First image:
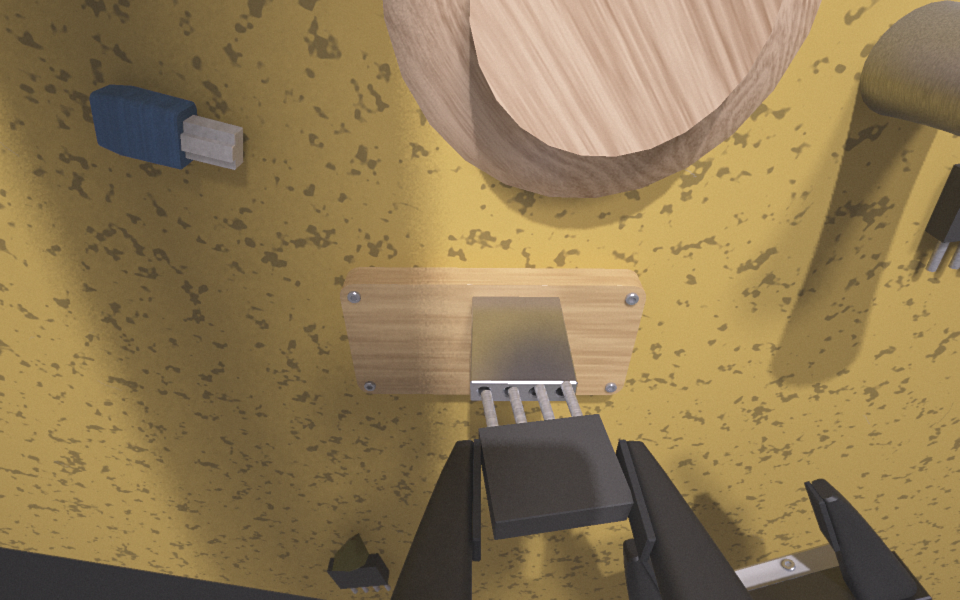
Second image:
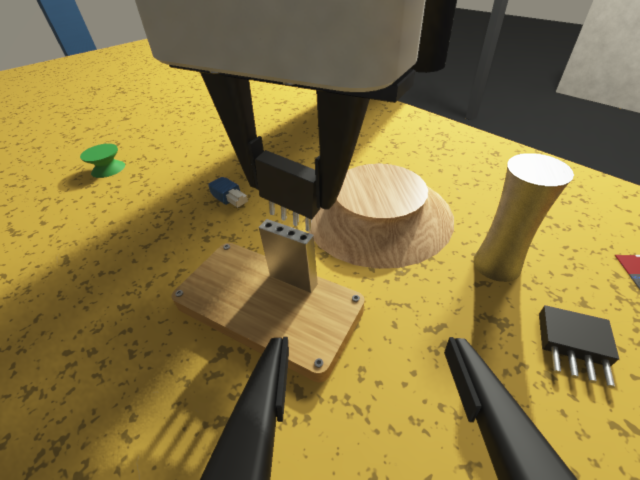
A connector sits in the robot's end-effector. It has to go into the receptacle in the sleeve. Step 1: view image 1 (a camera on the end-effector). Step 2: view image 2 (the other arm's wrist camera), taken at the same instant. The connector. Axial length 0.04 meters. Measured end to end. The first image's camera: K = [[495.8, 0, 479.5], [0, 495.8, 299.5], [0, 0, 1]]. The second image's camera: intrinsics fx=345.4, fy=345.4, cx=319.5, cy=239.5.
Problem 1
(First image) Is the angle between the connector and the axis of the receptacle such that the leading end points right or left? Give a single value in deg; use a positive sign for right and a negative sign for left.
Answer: -8
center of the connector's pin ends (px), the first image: (526, 388)
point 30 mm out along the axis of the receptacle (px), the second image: (278, 187)
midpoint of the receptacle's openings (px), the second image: (285, 230)

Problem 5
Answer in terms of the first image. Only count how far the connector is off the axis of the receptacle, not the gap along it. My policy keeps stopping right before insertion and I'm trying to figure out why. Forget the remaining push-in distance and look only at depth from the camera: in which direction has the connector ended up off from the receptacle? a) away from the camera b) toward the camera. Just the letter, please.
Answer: b

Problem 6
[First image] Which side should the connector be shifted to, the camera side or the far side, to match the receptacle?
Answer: The far side, 5.0 mm.
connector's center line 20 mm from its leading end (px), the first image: (543, 447)

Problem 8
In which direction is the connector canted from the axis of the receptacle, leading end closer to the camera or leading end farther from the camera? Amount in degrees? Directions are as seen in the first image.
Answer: 5° closer

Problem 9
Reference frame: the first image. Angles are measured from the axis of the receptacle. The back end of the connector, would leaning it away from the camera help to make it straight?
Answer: No
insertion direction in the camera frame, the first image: [0.00, -0.60, 0.80]
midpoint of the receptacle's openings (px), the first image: (523, 392)
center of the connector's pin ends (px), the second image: (289, 221)
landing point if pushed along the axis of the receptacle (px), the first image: (525, 380)
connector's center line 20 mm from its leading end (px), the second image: (289, 195)
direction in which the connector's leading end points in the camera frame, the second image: [-0.05, 0.63, 0.78]
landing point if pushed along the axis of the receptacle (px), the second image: (290, 225)
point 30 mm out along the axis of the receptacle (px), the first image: (531, 479)

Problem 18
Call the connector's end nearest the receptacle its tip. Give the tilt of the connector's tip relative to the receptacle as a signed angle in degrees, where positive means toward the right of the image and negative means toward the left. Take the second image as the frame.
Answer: -5°

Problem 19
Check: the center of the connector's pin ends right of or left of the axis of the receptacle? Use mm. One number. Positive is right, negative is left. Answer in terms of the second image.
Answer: 3.4
